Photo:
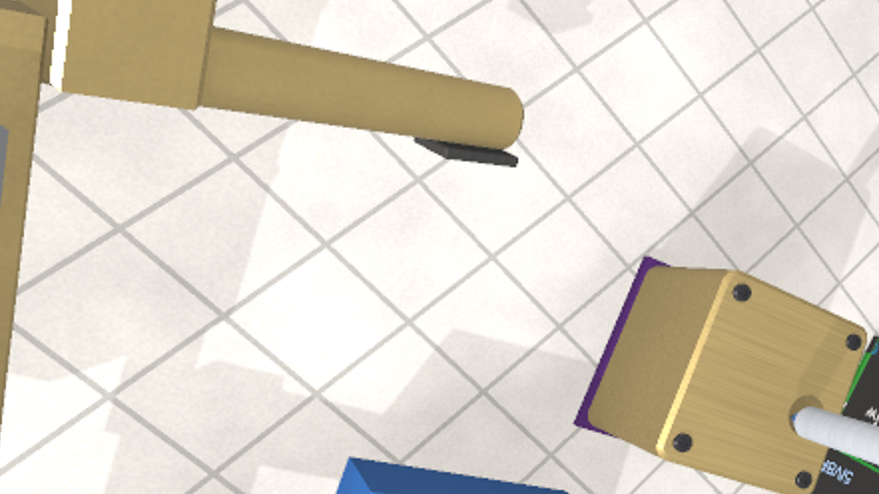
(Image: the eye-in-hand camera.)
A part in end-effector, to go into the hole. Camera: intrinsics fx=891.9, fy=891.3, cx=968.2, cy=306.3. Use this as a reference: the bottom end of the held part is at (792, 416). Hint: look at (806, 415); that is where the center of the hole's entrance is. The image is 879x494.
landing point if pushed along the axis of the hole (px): (791, 416)
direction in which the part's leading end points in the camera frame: [-0.58, -0.04, 0.81]
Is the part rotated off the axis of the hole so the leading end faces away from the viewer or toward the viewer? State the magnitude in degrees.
away, 4.6°
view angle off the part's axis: 26.0°
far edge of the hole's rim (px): (823, 420)
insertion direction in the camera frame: [-0.64, -0.05, 0.76]
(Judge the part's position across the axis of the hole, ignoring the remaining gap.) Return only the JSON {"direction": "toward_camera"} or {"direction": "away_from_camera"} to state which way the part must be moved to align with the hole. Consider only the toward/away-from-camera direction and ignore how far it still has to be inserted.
{"direction": "away_from_camera"}
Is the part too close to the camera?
Yes.
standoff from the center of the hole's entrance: 0 mm
